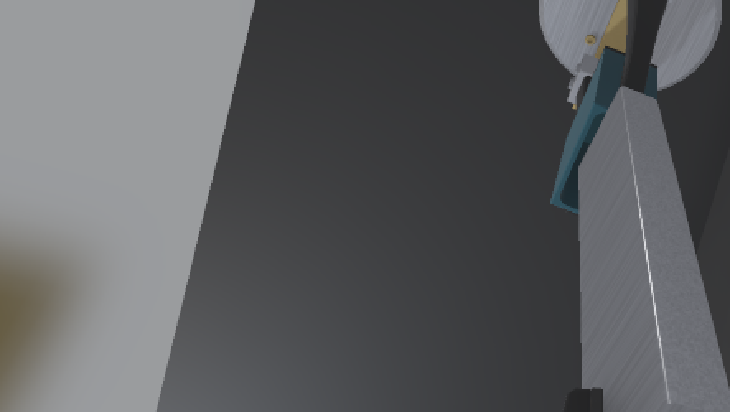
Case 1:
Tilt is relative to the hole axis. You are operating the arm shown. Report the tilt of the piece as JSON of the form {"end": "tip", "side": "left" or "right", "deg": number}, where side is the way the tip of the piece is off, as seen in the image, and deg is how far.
{"end": "tip", "side": "left", "deg": 7}

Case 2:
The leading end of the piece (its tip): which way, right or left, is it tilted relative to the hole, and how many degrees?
Left, 7°

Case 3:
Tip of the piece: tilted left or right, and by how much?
Left by 7°

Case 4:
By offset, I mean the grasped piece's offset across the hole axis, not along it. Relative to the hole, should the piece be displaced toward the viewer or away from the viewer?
Away from the viewer

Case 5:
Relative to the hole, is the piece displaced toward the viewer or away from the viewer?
Toward the viewer

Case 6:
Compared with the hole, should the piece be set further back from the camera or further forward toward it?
Further back

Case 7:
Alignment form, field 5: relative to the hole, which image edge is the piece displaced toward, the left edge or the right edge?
Right edge

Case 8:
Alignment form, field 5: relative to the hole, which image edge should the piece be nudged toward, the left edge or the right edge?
Left edge

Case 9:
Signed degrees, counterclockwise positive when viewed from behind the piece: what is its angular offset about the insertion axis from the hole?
-3
